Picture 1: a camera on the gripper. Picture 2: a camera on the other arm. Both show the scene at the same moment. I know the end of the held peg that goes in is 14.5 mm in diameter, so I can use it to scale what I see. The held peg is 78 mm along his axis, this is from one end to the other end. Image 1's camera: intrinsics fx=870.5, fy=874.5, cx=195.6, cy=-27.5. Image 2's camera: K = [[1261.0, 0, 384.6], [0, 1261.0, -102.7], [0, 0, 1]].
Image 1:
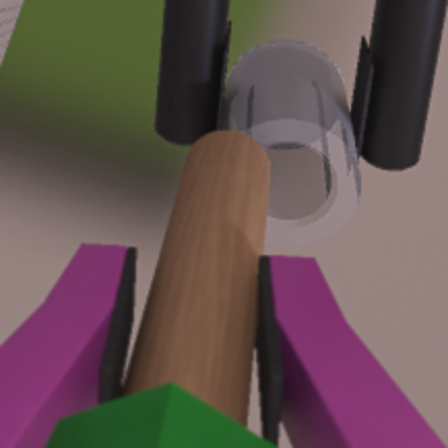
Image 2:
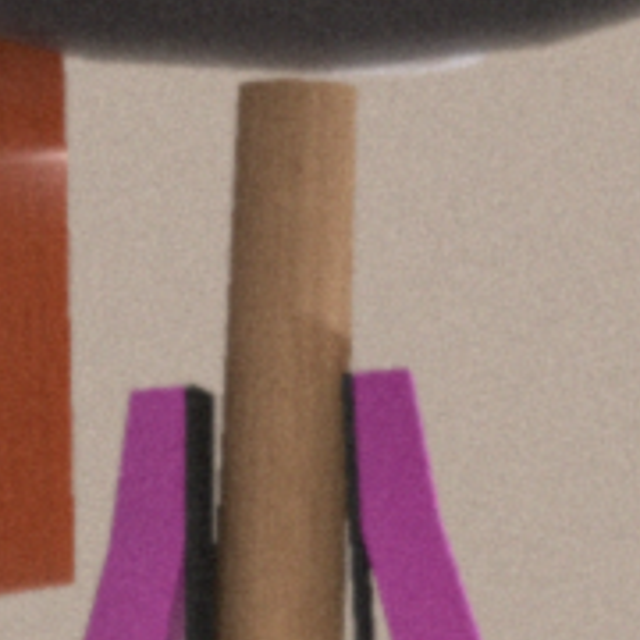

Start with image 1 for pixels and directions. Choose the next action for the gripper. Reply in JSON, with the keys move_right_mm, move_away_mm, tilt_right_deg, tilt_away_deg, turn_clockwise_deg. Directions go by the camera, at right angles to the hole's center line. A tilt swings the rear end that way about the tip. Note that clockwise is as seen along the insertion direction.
{"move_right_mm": 10.2, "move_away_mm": 4.6, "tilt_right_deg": 3, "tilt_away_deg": 1, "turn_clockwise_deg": 0}
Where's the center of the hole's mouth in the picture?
[287, 185]
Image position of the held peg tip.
[228, 169]
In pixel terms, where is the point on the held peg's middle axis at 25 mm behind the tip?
[211, 258]
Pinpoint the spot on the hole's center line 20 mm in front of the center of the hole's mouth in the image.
[289, 257]
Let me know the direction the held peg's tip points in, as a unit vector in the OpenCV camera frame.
[0.13, -0.29, 0.95]
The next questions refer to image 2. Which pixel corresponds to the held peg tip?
[297, 87]
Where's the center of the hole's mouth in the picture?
[383, 61]
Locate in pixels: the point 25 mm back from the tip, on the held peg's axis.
[290, 302]
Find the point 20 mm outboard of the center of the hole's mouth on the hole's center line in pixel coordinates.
[389, 225]
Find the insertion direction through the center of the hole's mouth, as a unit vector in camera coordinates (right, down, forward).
[-0.03, -0.96, 0.27]
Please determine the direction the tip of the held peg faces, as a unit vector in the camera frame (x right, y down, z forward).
[0.02, -0.96, 0.28]
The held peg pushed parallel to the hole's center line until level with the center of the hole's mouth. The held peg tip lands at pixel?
[297, 60]
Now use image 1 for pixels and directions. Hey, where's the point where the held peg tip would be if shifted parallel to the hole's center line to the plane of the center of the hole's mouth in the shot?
[229, 159]
